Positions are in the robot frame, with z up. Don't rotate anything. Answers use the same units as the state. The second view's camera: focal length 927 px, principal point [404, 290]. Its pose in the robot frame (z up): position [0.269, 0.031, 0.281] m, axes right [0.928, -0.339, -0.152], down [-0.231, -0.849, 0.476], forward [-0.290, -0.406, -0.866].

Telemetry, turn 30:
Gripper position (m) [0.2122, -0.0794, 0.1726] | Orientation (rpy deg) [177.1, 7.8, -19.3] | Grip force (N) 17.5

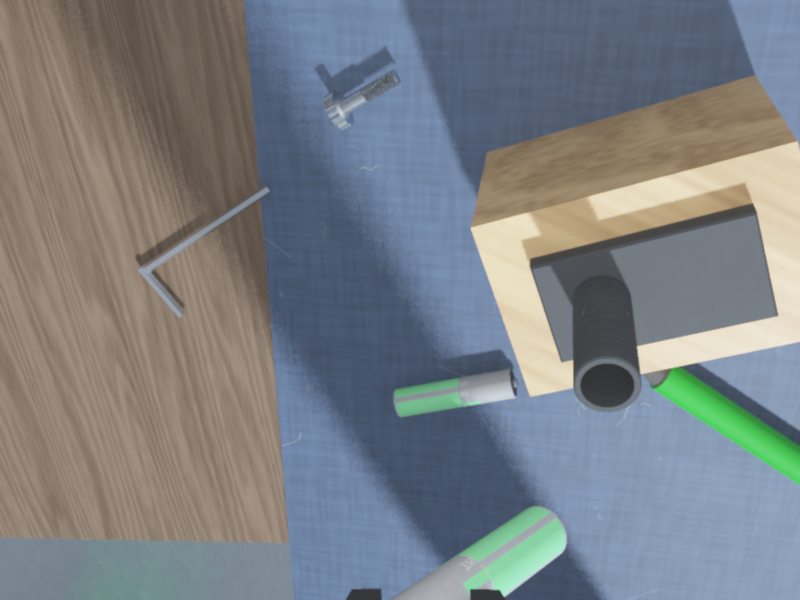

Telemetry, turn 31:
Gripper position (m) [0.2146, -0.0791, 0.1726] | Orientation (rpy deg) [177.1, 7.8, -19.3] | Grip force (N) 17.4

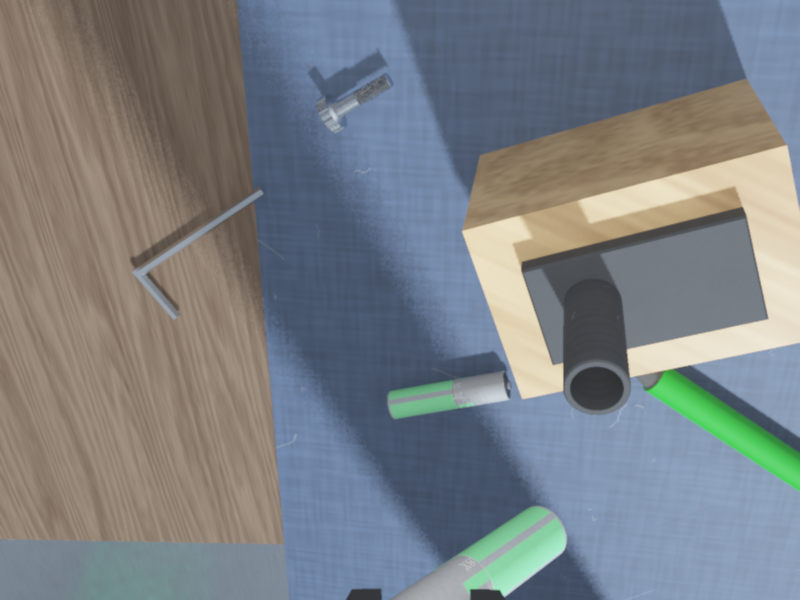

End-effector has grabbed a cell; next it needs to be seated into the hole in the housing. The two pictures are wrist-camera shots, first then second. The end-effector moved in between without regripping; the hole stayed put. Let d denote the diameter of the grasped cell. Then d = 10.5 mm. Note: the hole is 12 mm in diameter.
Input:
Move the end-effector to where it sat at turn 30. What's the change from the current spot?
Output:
[-0.0024, -0.0003, 0.0000]
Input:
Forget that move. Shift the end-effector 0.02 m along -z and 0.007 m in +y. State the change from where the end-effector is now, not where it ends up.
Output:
[0.0000, 0.0070, -0.0200]
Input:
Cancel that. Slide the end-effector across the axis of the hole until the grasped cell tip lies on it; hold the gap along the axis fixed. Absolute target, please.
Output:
[0.2270, -0.0755, 0.1726]
